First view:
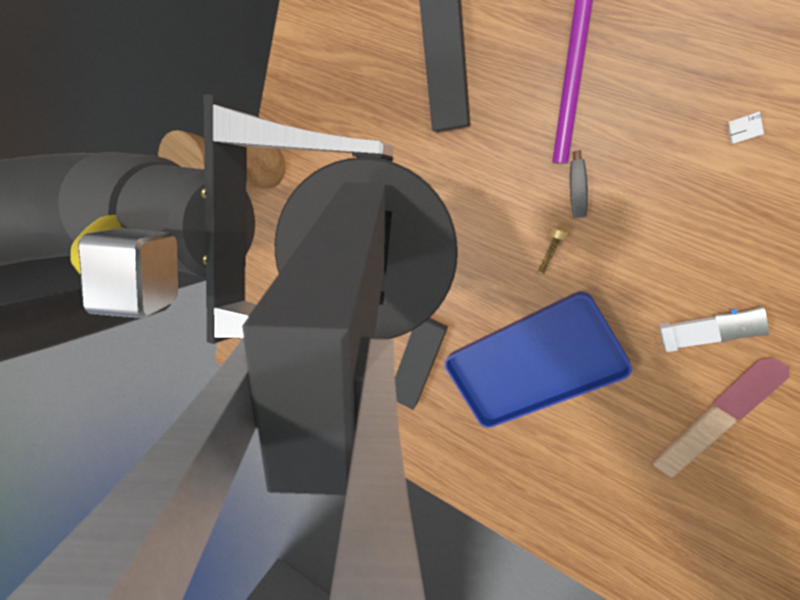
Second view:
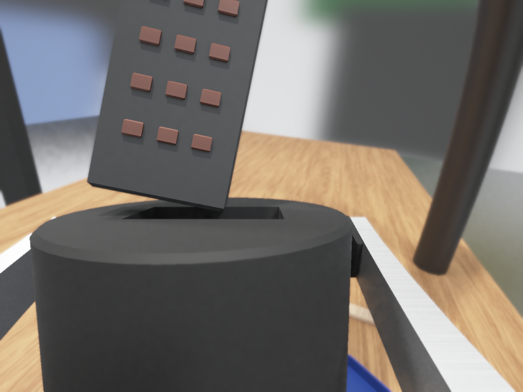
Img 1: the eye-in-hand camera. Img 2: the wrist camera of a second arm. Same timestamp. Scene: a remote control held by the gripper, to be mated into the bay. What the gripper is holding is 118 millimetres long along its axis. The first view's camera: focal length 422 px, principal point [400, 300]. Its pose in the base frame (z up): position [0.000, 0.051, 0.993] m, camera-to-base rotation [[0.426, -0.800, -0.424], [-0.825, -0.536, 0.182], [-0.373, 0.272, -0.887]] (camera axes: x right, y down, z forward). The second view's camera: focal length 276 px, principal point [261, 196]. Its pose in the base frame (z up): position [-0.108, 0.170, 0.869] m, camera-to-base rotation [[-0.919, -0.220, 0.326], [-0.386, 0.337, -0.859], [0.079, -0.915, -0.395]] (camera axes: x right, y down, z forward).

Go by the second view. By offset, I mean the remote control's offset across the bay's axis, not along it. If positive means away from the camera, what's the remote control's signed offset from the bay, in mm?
+4 mm
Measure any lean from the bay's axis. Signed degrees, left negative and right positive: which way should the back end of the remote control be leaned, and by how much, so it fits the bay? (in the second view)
-12°
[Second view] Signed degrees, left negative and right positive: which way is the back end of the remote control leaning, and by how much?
+12°
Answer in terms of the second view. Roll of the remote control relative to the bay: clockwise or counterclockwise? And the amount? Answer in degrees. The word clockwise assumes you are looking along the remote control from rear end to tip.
Counterclockwise, 4 degrees
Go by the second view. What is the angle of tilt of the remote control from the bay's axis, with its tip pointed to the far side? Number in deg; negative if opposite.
-1
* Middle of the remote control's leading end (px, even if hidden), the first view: [365, 225]
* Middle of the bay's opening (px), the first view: [363, 256]
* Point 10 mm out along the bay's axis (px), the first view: [359, 260]
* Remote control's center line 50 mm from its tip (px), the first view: [350, 271]
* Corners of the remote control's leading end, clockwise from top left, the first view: [347, 184], [382, 185], [381, 264], [349, 263]
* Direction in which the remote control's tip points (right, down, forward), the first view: [0.02, -0.44, 0.90]
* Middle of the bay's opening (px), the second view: [210, 212]
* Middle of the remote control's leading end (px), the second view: [164, 198]
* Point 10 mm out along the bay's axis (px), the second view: [210, 177]
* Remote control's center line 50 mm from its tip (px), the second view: [197, 28]
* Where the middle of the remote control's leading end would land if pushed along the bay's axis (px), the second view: [164, 211]
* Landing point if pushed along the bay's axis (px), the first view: [366, 225]
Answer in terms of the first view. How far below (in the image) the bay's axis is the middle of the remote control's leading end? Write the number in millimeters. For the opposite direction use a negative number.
-13
